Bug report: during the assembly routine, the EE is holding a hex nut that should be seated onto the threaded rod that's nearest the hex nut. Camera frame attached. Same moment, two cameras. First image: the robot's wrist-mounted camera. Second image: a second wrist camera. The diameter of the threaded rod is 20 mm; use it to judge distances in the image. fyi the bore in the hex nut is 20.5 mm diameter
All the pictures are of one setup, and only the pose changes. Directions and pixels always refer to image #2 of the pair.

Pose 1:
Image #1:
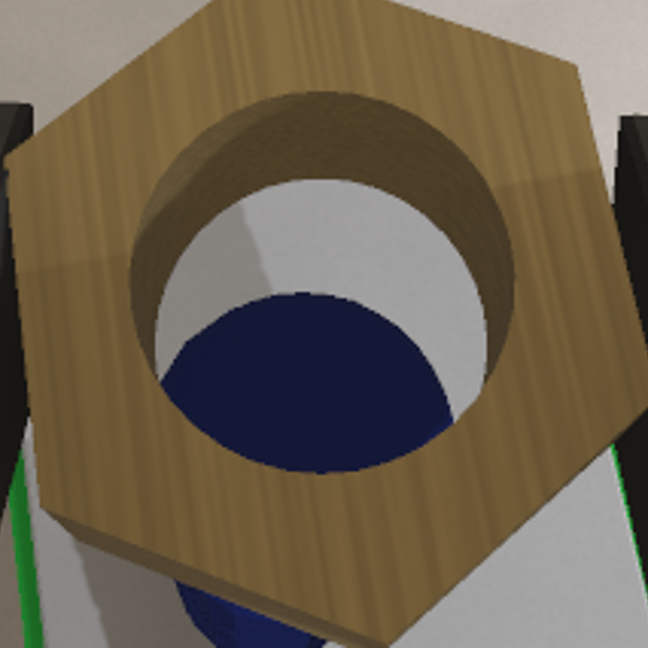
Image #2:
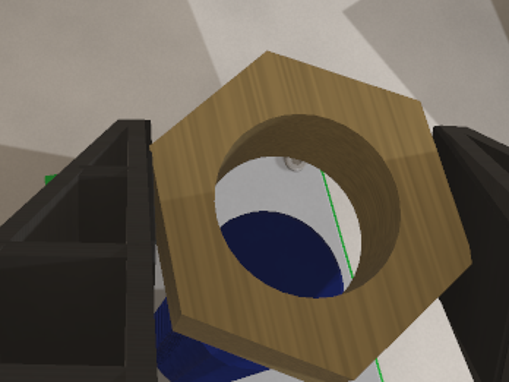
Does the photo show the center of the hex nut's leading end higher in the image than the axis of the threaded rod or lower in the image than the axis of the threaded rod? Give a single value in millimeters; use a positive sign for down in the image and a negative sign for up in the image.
-6

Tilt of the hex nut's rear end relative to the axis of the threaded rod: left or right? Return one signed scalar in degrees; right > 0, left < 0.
-3
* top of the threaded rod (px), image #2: (271, 283)
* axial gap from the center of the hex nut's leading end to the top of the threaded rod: 4 mm

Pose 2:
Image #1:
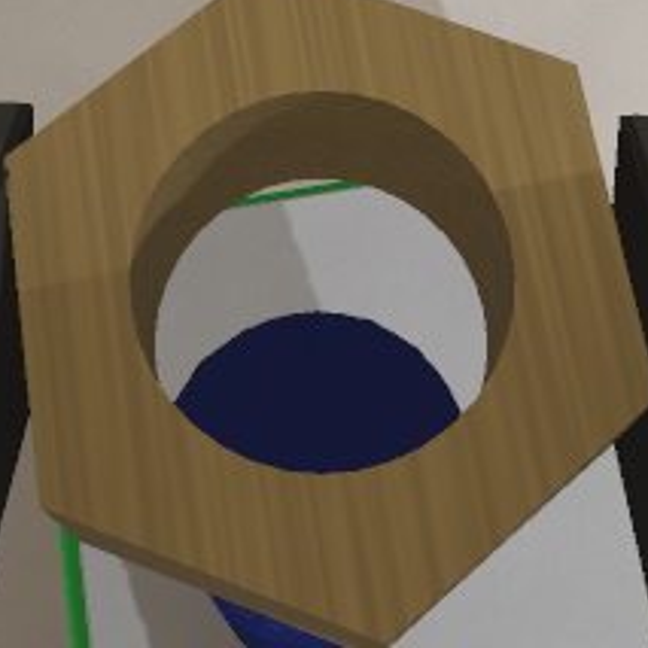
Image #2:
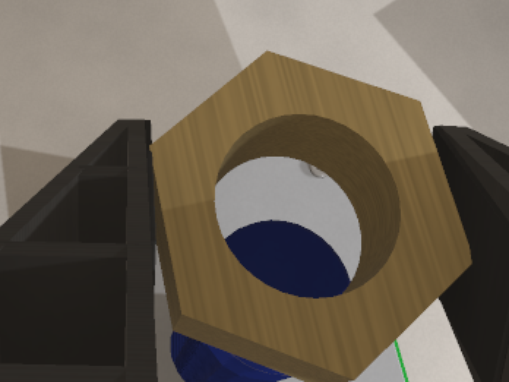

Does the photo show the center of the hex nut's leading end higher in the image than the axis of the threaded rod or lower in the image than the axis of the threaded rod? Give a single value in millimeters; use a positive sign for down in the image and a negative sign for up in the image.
-7

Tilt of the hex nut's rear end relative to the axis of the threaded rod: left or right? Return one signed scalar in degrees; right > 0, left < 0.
0
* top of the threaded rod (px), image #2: (279, 294)
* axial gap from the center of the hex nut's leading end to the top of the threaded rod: 3 mm

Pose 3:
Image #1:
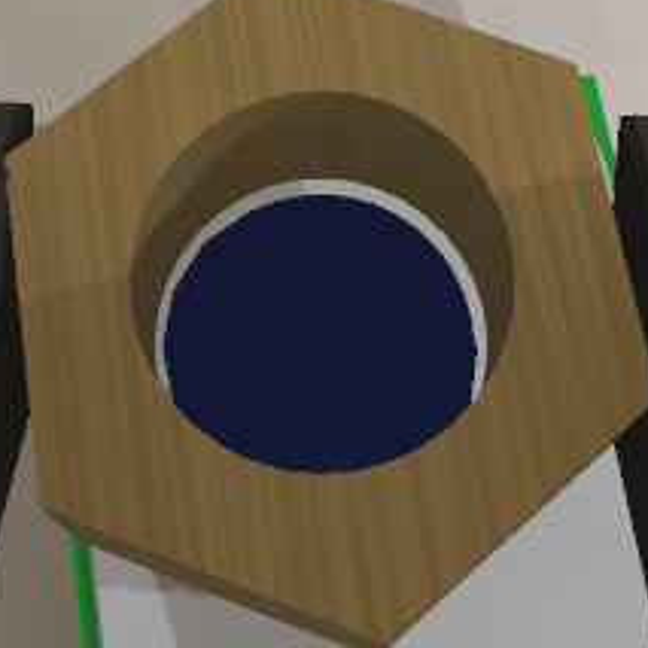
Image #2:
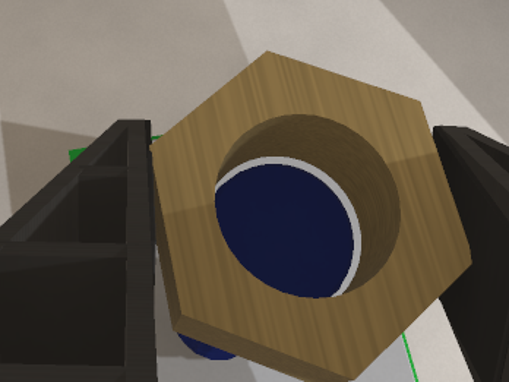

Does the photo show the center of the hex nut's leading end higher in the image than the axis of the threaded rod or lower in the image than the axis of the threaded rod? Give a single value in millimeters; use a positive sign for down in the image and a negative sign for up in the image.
0

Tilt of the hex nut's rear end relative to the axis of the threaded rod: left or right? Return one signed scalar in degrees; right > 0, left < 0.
0
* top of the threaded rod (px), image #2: (280, 234)
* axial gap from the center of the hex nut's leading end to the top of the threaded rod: 1 mm

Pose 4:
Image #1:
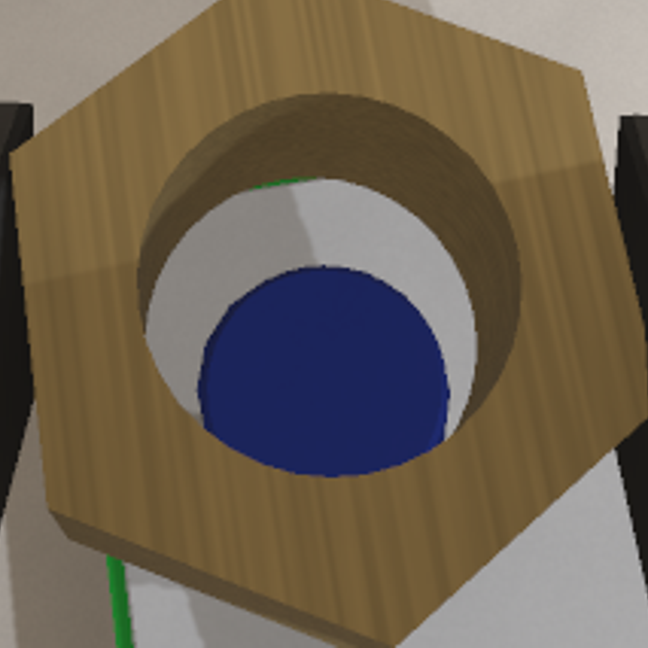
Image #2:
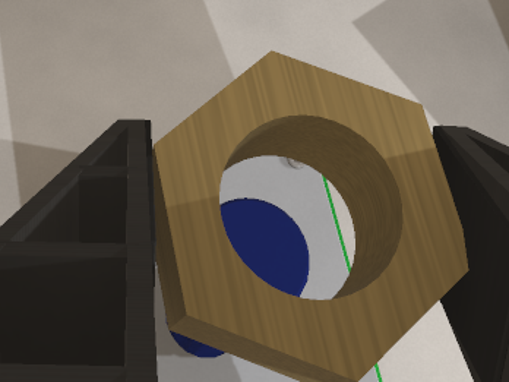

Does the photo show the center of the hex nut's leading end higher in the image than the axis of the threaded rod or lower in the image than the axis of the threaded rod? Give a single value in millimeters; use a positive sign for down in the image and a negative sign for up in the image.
+2

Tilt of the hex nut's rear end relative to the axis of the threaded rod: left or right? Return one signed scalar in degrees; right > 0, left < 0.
+3
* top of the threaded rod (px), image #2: (250, 256)
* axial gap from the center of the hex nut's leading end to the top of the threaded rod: 30 mm

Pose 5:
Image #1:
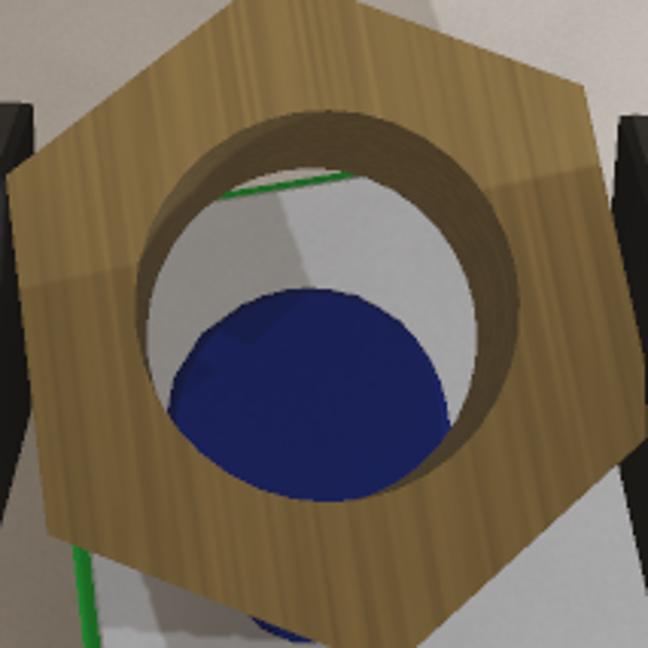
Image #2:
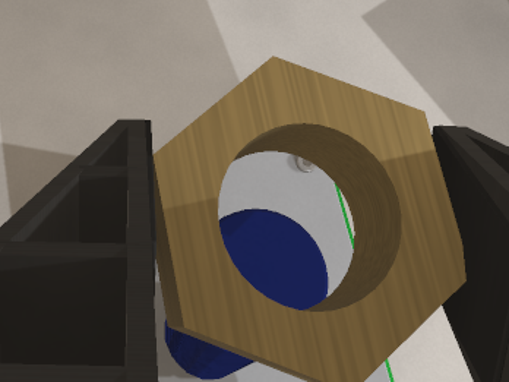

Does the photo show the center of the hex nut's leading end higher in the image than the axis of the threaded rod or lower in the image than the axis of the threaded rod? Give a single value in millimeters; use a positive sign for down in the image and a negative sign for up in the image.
-4

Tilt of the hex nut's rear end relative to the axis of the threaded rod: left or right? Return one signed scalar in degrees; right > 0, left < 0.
+3
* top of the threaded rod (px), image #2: (260, 275)
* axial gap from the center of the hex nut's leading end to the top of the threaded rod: 13 mm
